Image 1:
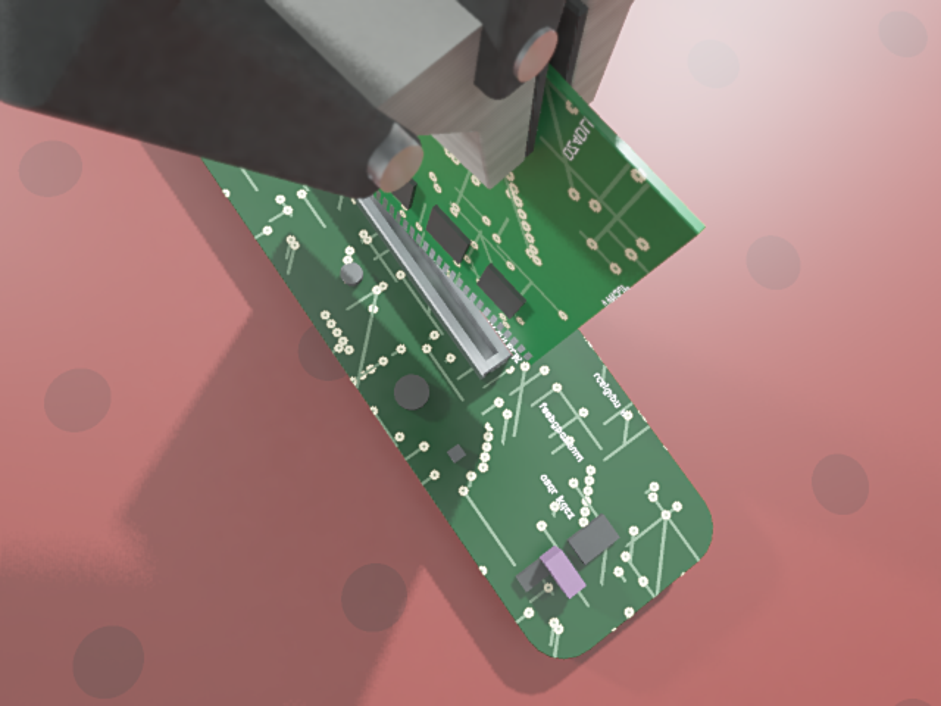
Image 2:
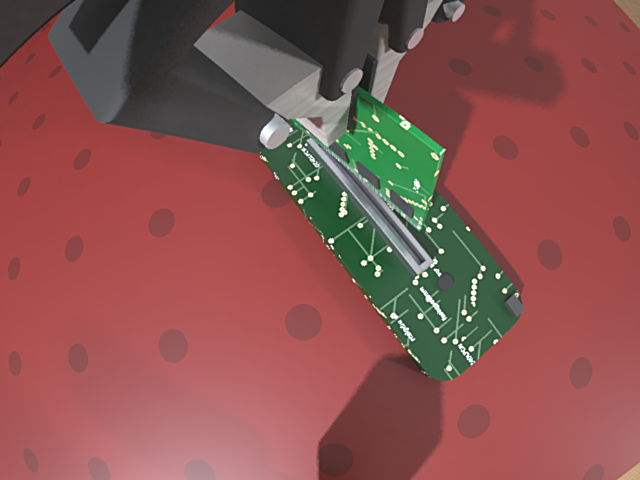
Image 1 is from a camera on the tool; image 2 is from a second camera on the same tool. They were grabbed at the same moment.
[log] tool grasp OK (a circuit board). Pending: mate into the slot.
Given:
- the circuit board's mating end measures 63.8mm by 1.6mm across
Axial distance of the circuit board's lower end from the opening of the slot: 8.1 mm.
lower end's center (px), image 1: (426,248)
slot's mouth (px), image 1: (405,234)
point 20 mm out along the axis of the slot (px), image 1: (400,195)
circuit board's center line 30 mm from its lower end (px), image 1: (453,166)
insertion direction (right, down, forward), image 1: [-0.07, 0.16, 0.98]
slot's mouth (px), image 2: (367,195)
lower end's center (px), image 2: (354,171)
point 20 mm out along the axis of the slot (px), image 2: (370,169)
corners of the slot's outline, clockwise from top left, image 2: (313,140), (320,136), (426,260), (419,266)
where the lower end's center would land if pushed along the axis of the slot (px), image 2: (353,181)
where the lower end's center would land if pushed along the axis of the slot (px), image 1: (426,261)
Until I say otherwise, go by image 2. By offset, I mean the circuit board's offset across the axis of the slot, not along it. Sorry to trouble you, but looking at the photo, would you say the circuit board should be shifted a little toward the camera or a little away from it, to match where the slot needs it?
toward
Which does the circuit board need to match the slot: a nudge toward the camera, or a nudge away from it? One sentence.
It needs a nudge toward the camera.
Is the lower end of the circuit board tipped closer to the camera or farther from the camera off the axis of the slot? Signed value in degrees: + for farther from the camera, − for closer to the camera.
7
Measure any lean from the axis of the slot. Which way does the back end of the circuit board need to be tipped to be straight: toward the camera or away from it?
The back end needs to be tipped away from the camera.
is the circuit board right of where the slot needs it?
no
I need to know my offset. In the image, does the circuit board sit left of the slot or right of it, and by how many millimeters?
Left of it, 5.5 mm
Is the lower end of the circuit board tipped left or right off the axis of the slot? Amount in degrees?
right, 8°
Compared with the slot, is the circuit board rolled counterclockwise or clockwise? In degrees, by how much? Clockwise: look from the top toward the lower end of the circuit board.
counterclockwise, 8°
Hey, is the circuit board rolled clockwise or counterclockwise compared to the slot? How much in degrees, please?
counterclockwise, 8°
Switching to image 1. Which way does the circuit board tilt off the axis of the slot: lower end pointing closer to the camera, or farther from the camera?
closer
